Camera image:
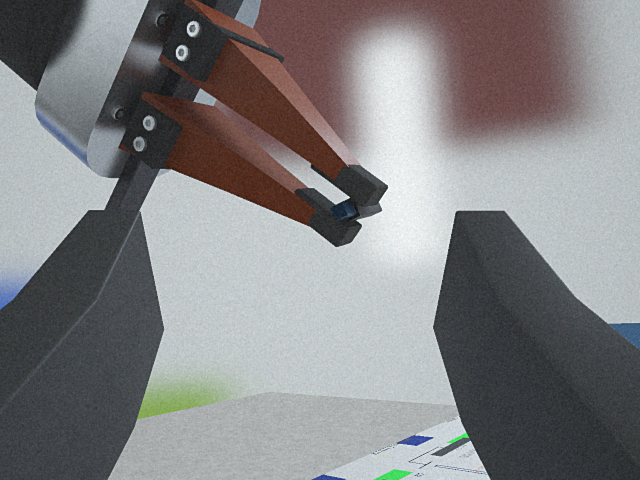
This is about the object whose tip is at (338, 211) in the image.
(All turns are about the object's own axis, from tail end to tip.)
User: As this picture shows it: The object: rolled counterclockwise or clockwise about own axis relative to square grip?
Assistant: clockwise
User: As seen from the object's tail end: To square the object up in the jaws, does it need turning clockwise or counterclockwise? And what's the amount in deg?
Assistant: clockwise, 30°
